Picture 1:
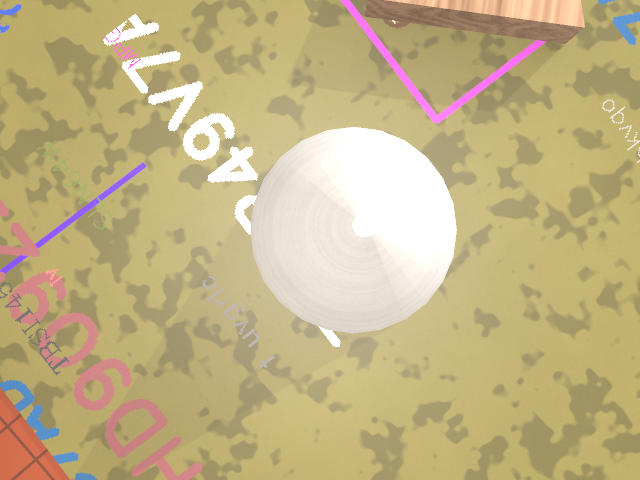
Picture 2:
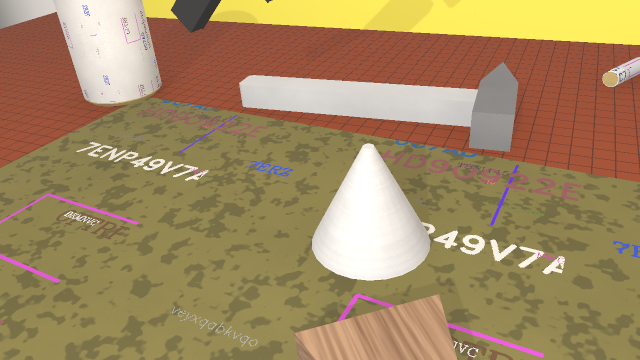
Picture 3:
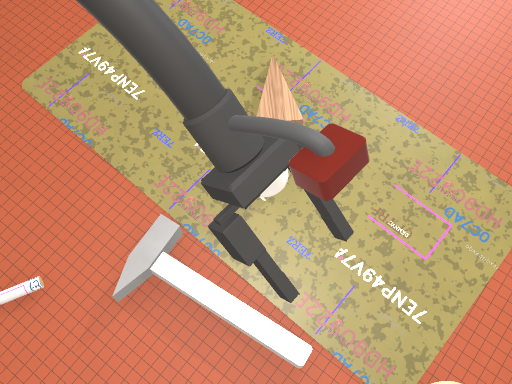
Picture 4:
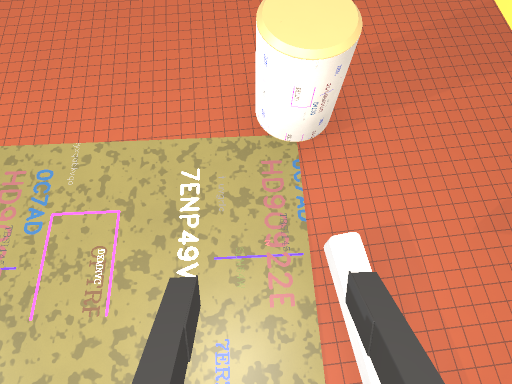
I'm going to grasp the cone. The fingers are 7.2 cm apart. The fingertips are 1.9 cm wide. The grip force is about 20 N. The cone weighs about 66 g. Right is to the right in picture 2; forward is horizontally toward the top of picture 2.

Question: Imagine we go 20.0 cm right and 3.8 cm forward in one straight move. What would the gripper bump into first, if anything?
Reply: Nothing
